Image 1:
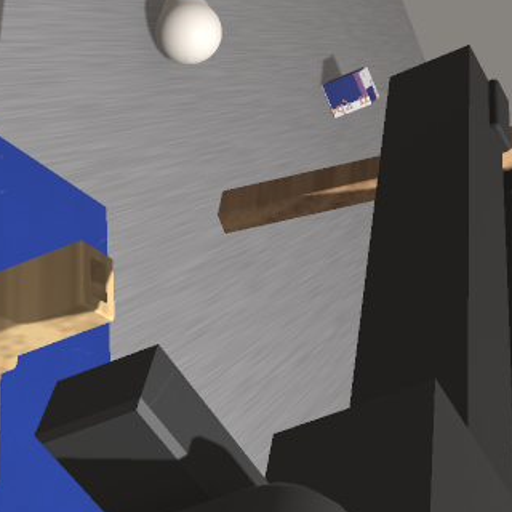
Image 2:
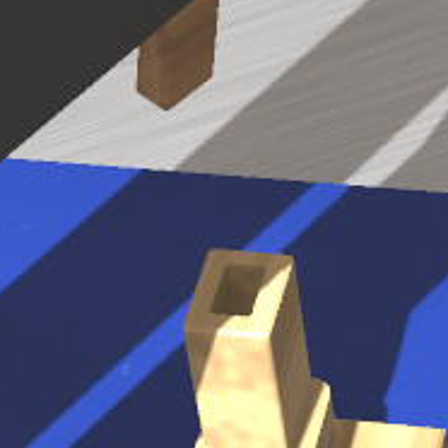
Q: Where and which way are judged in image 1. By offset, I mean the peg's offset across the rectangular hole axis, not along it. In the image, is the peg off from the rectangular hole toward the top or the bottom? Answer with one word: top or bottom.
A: top
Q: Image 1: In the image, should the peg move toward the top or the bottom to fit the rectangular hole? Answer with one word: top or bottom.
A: bottom
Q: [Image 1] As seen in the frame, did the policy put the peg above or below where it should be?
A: Above
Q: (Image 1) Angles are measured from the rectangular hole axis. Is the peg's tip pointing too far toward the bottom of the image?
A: No
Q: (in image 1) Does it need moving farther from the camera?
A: Yes.
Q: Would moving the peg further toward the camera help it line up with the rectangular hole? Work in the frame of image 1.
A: No
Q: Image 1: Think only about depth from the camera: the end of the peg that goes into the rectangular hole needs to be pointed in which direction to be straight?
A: Away from the camera
